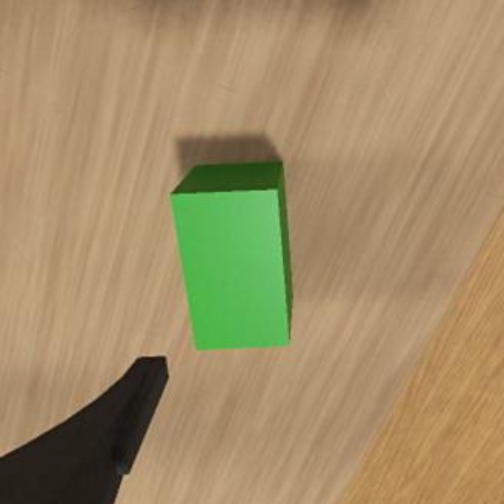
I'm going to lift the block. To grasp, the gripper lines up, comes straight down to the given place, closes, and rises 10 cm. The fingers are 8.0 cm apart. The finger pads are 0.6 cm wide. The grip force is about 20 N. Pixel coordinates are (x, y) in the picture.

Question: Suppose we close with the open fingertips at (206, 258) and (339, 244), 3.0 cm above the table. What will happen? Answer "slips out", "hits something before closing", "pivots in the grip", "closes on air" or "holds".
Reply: hits something before closing
